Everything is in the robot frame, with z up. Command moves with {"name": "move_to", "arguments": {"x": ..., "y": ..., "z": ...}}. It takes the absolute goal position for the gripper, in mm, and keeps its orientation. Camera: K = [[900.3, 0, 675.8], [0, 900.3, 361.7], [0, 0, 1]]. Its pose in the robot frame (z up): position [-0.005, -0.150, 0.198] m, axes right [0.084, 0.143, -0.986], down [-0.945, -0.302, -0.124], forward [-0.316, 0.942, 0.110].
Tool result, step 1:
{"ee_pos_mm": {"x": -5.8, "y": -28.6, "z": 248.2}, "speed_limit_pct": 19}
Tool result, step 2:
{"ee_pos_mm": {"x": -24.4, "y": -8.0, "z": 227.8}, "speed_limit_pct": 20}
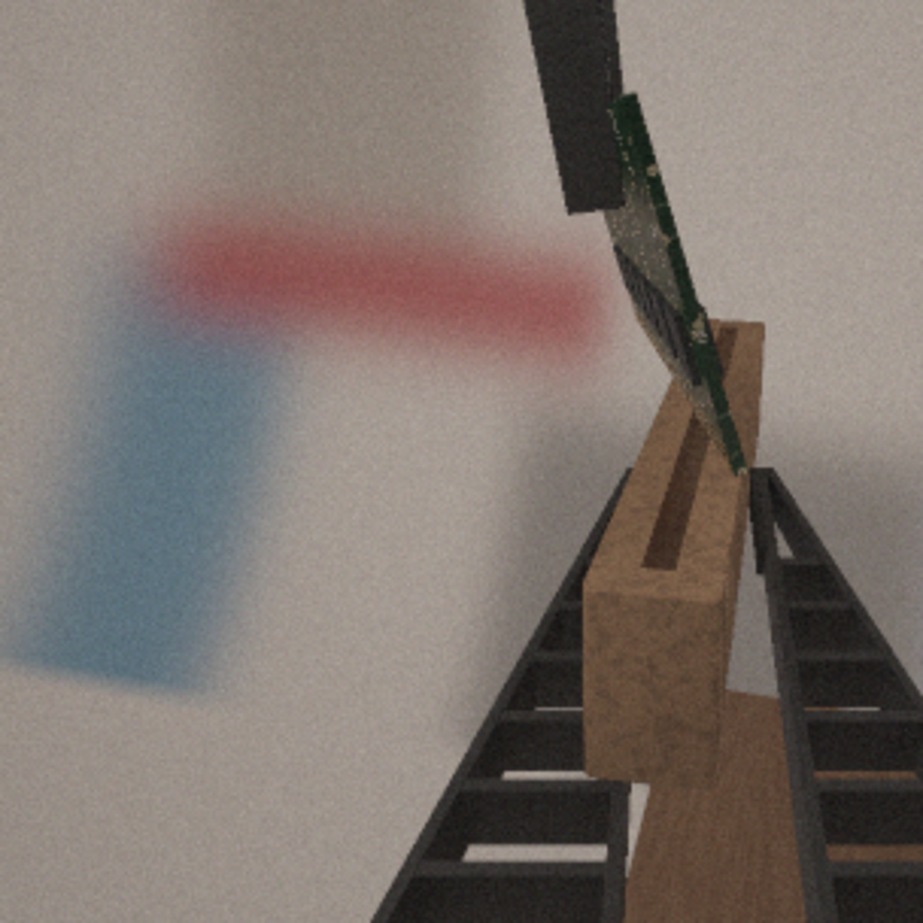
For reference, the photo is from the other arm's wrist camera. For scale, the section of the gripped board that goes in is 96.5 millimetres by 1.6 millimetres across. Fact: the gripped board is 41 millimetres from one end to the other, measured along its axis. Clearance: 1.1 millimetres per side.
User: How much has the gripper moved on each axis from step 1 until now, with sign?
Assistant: {"x": -18.6, "y": 20.6, "z": -20.4}

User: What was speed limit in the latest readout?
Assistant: 20%

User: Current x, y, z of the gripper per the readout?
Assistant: {"x": -24.4, "y": -8.0, "z": 227.8}
